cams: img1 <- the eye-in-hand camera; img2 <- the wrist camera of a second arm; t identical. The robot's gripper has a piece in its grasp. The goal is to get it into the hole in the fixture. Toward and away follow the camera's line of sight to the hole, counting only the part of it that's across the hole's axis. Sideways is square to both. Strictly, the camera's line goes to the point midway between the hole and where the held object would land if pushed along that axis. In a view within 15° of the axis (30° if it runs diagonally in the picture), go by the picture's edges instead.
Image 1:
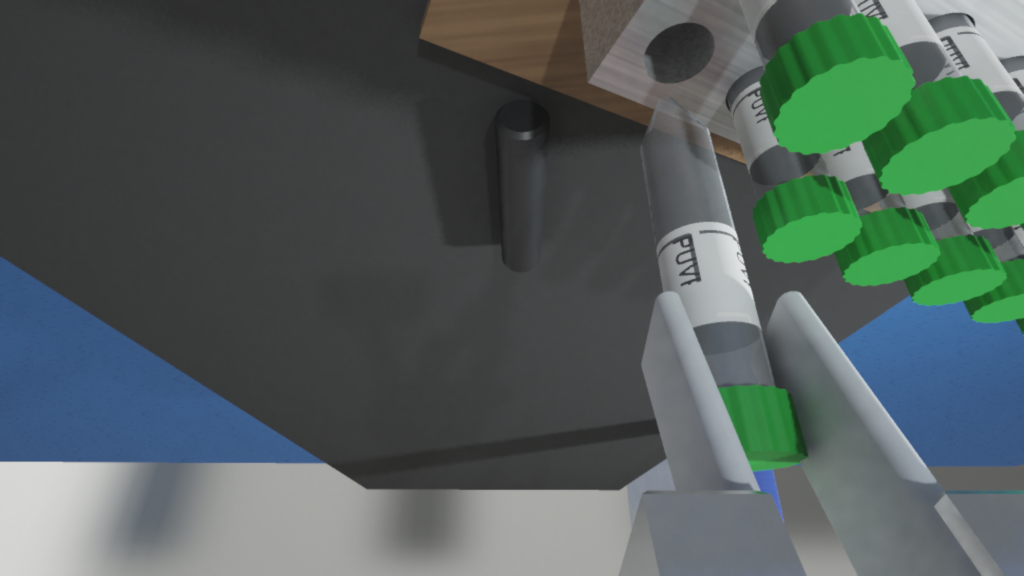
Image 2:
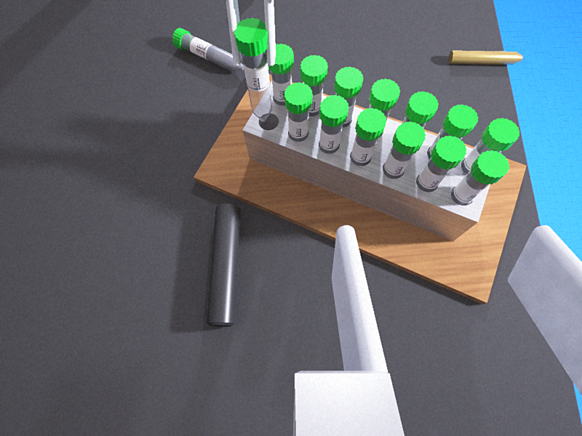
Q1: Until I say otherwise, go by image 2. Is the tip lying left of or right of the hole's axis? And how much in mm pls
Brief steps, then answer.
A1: Tip at (263, 119), hole at (268, 121)
Gap along the axis ≈ 10.6 mm
Pushed straight in, it lands at (264, 127)
Its miss has a component of 4.8 px left
Scale that way ≈ 1.2 px/mm
Offset = 4.8 / 1.2 = 4.0 mm
Final answer: left, 4.0 mm
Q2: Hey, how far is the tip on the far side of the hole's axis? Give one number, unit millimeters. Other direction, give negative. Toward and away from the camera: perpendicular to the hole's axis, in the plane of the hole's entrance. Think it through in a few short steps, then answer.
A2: Image 2: tip at (263, 119), hole at (268, 121)
Image 1: tip at (665, 102), hole at (678, 54)
Let g be the gap along the axis, d the offset away from image 2's camera, and s the offset to the right in image 2
s ≈ -4.0 mm
In image 2 it looks 2.0 mm out along the axis: 0.59 g + 0.81 d + 0.01 s = 2.0
In image 1 it looks 9.5 mm out along the axis: 0.63 g - 0.73 d + 0.24 s = 9.5
Solving: g = 10.6 mm, d = -5.2 mm
Final answer: -5.2
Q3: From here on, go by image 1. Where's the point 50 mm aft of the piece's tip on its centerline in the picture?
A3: (702, 275)
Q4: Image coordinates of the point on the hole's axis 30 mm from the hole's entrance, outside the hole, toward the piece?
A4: (700, 143)
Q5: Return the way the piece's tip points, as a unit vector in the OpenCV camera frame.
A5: [0.00, -0.87, 0.49]
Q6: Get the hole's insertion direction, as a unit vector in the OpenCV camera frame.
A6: [0.00, -0.87, 0.49]
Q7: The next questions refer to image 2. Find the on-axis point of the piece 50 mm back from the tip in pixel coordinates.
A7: (257, 74)
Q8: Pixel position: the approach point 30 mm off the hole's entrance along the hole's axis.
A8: (265, 97)
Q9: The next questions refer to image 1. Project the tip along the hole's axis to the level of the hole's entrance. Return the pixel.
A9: (659, 74)
